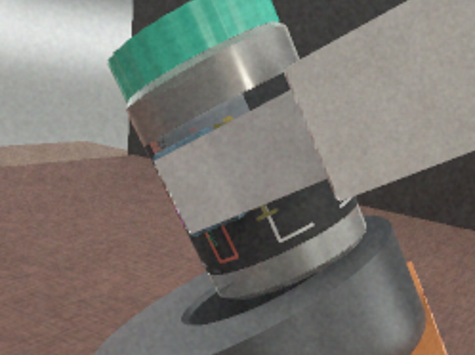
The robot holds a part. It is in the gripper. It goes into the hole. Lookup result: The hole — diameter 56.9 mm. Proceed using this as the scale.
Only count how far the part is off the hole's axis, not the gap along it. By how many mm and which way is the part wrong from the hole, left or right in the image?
13 mm right
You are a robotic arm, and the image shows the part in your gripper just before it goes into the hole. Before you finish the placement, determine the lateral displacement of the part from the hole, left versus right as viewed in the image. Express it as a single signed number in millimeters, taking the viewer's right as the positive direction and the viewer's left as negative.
+13 mm
